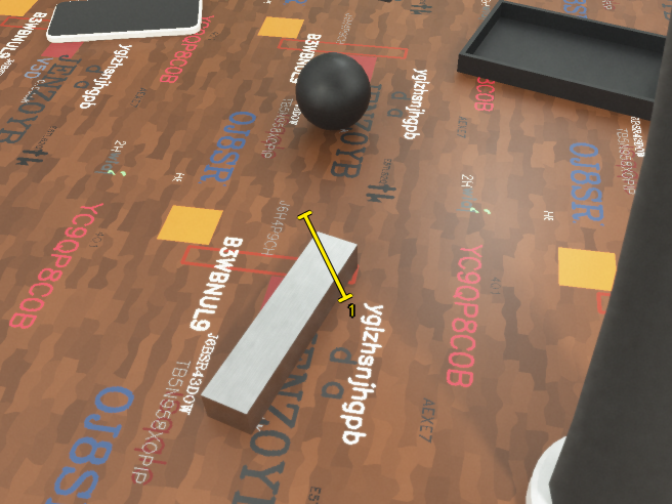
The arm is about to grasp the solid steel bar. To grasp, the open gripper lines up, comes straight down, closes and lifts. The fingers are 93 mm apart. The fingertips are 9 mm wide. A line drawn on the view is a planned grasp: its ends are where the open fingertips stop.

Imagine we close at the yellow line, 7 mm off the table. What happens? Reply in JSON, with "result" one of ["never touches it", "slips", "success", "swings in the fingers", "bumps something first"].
{"result": "slips"}
